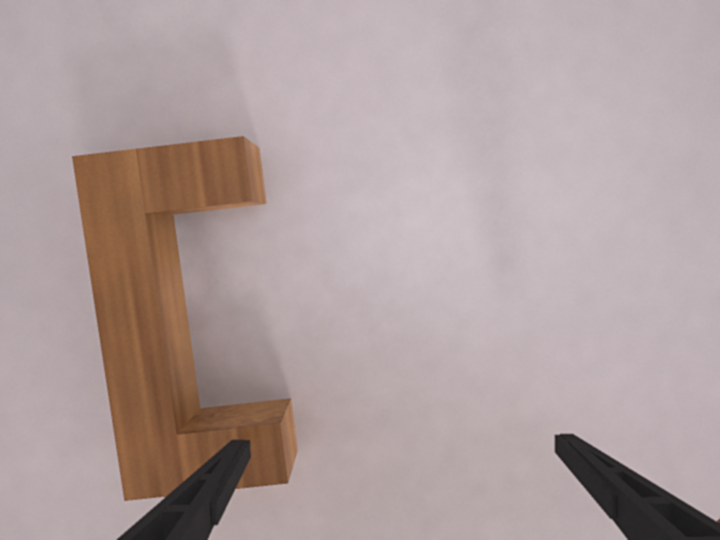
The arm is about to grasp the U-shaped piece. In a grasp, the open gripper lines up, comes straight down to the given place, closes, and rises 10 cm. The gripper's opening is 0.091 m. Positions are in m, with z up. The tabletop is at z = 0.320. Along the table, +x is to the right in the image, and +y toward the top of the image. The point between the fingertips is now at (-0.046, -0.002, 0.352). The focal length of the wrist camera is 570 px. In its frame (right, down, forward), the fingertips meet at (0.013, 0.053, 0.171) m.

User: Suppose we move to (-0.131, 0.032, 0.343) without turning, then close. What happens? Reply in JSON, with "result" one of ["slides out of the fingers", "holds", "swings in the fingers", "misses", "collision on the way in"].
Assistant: {"result": "holds"}
